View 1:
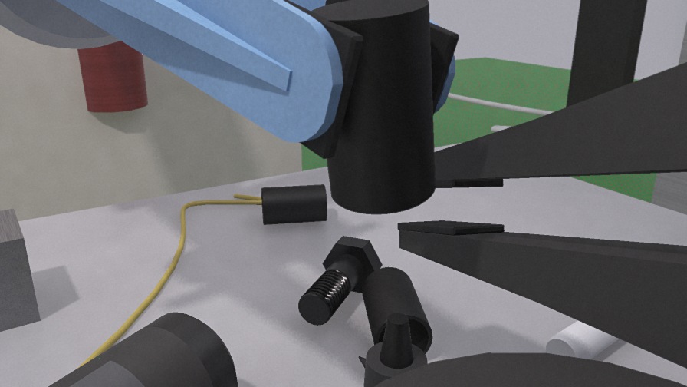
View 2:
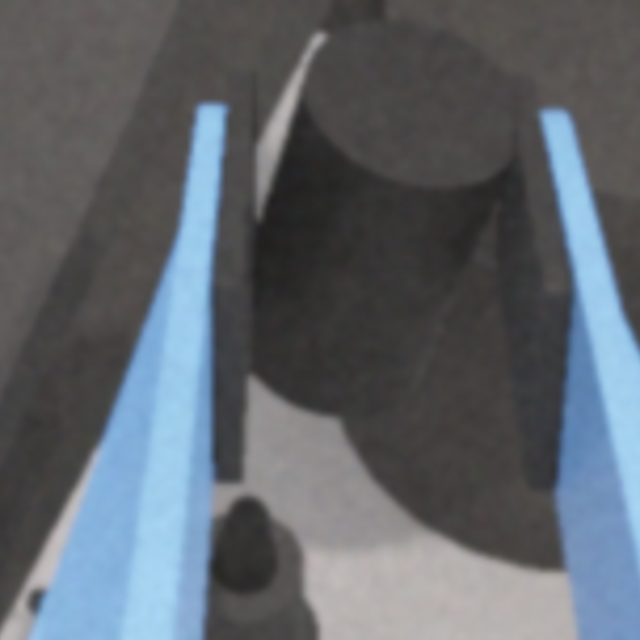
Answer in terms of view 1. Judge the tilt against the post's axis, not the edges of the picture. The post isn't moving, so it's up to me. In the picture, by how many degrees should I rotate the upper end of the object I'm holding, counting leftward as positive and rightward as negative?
-5°
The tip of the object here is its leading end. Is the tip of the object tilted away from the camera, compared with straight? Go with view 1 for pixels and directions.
Yes
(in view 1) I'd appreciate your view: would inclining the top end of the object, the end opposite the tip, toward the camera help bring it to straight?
No
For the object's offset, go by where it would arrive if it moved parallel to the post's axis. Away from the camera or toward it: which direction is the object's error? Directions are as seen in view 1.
Toward the camera.
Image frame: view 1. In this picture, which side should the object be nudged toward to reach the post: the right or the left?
It should be nudged toward the right.
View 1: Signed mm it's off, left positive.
3.6 mm
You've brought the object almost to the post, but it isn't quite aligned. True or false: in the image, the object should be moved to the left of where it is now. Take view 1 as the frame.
False
